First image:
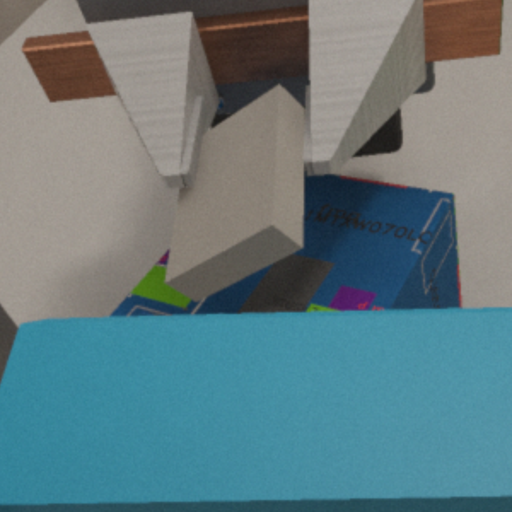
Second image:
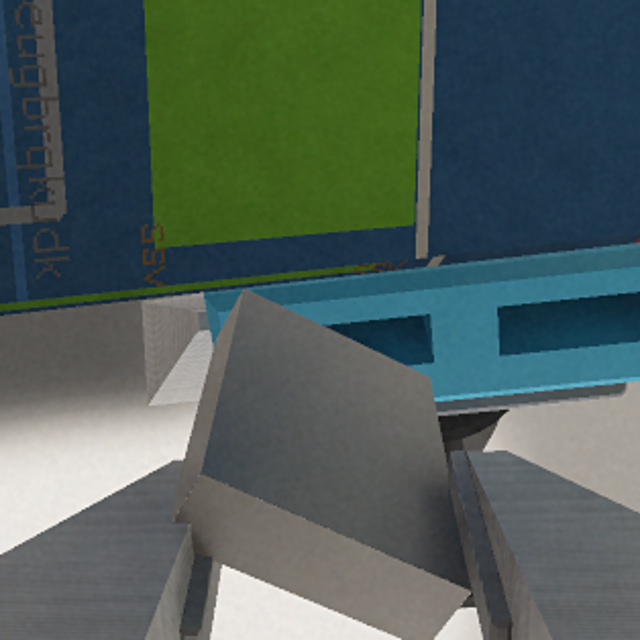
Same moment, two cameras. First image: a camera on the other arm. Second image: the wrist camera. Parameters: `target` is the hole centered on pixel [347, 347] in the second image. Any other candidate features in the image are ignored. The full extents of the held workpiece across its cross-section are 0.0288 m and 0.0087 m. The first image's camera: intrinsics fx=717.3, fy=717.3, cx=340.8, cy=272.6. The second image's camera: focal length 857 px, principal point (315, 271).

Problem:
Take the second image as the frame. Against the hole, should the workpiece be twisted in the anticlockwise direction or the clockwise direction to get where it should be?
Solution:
anticlockwise

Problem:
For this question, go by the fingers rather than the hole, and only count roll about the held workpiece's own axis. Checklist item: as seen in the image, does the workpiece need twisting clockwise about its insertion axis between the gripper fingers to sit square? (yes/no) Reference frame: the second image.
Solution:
No

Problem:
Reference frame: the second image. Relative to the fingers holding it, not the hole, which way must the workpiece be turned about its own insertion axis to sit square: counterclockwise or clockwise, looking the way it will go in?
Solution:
Counterclockwise

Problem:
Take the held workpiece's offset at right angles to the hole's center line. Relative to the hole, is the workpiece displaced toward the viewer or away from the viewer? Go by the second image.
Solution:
Toward the viewer

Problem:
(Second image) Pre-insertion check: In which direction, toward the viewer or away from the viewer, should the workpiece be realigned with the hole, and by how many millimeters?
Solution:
Away from the viewer, 14 mm

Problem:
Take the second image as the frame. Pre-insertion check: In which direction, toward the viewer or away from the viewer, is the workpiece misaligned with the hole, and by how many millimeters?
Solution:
Toward the viewer, 14 mm

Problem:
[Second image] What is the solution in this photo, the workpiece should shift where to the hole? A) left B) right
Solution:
B

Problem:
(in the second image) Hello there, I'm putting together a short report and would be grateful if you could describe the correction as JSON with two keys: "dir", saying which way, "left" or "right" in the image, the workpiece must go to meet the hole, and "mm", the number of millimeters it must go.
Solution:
{"dir": "right", "mm": 4}

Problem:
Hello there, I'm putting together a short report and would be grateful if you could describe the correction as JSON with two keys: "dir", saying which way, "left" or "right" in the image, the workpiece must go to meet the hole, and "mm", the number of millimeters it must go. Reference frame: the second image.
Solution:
{"dir": "right", "mm": 4}
